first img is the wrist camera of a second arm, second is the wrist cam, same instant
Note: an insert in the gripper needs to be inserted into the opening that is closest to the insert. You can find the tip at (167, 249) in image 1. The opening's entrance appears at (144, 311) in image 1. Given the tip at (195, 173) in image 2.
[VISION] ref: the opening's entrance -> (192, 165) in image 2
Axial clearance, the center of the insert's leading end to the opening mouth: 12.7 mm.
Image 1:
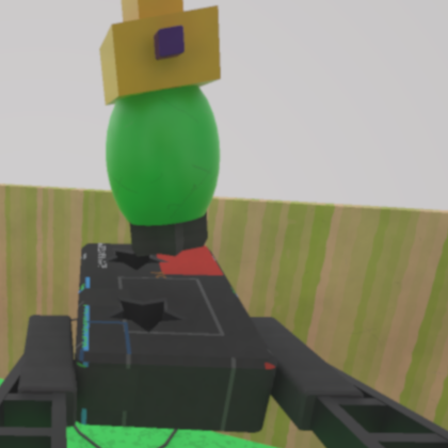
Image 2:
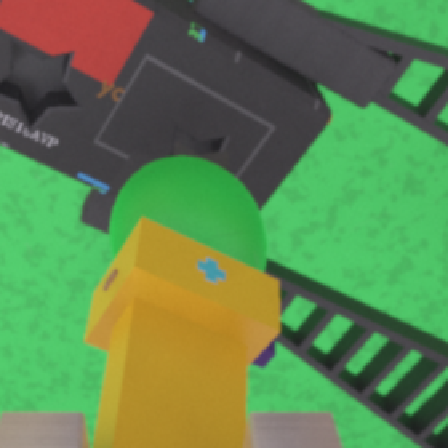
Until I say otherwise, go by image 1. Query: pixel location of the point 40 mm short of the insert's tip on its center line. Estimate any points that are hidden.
(152, 40)
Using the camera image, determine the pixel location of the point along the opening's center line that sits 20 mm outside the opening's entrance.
(152, 221)
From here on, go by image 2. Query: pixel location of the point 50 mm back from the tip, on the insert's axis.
(176, 378)
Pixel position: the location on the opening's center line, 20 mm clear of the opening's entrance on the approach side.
(207, 222)
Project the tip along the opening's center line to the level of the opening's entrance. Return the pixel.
(185, 139)
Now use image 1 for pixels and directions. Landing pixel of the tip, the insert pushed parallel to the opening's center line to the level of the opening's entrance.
(162, 303)
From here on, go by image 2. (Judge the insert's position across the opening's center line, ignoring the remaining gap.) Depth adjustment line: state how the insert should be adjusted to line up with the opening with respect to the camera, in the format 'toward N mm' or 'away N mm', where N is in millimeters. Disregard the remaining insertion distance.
away 6.0 mm
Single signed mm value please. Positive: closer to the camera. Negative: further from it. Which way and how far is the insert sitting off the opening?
6.0
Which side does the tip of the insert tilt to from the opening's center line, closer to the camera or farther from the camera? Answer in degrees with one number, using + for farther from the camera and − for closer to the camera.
0
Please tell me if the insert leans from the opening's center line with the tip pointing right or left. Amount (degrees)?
Right, 12°
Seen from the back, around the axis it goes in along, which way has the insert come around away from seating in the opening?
Counterclockwise
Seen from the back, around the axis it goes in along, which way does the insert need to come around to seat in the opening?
Clockwise
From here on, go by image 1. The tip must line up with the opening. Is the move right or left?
Left
